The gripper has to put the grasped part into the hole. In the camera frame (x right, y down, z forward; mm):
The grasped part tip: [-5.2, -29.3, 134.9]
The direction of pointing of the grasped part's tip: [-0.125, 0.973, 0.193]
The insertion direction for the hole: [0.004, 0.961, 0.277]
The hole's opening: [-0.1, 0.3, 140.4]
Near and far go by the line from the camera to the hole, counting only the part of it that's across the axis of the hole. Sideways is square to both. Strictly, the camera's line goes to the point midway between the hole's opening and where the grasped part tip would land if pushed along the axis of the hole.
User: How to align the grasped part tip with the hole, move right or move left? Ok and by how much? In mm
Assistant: Right, 5 mm
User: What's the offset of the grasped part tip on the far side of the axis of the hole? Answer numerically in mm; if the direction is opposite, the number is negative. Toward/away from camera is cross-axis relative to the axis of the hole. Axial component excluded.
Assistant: 3
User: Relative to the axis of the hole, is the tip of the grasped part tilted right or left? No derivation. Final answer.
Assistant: Left
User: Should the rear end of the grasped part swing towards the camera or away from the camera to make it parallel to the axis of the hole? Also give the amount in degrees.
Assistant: Towards, 5°
